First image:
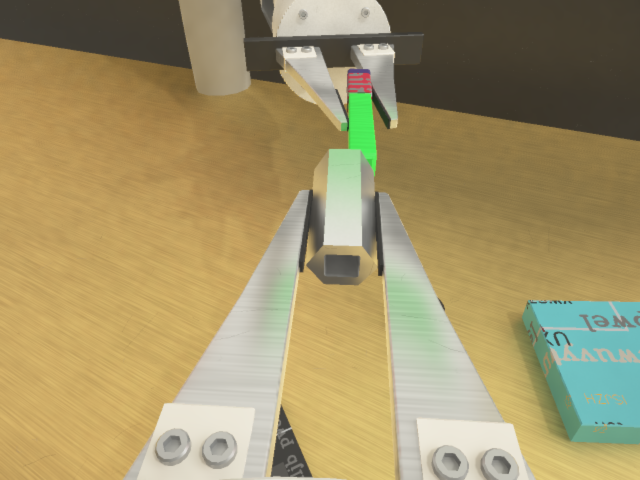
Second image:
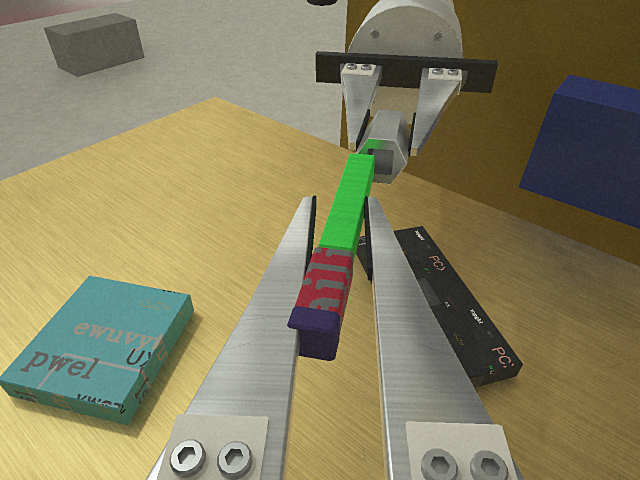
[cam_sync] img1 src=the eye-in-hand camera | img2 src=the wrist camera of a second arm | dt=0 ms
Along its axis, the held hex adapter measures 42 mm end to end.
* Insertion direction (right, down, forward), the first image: [0.05, -0.64, 0.77]
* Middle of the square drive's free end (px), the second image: (362, 163)
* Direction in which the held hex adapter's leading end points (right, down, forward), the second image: [-0.21, 0.50, -0.84]
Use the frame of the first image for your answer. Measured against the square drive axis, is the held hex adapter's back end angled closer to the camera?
No
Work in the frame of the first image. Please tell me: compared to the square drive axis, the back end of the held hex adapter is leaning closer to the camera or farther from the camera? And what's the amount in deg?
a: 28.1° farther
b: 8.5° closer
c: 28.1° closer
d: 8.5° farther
d
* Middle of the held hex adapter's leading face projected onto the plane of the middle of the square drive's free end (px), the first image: (344, 166)
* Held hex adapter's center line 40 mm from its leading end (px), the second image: (388, 131)
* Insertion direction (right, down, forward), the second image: [-0.21, 0.62, -0.76]
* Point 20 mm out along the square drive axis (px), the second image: (368, 139)
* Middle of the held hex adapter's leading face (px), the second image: (379, 161)
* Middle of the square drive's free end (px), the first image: (362, 167)
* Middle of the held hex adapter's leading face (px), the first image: (343, 169)
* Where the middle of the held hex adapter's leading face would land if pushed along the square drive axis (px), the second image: (379, 164)
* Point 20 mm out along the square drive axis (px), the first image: (363, 199)
